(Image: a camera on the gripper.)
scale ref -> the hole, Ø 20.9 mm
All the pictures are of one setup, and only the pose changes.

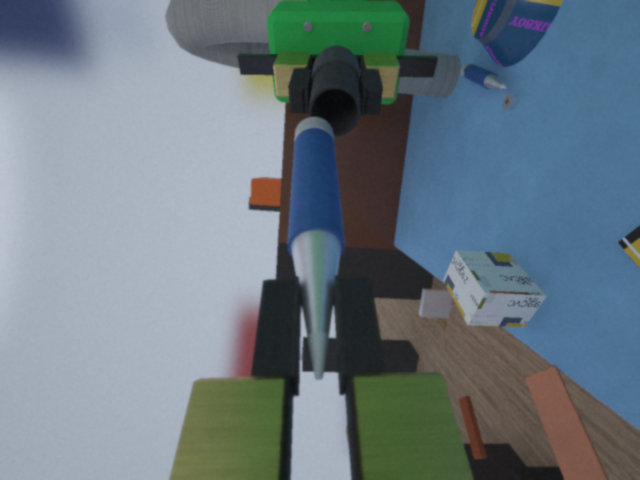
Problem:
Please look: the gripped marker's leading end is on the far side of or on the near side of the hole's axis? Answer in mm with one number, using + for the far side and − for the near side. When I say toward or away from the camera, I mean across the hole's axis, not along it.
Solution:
11.0
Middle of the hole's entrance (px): (334, 112)

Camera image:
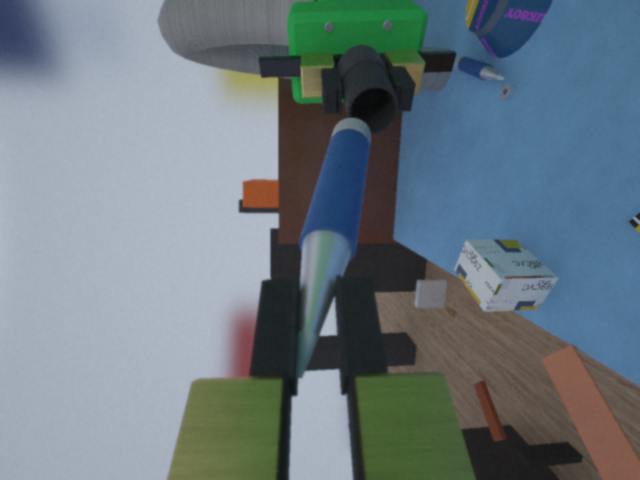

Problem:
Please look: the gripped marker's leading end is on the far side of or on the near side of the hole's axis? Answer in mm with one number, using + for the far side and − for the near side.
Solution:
6.1
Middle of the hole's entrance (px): (373, 111)
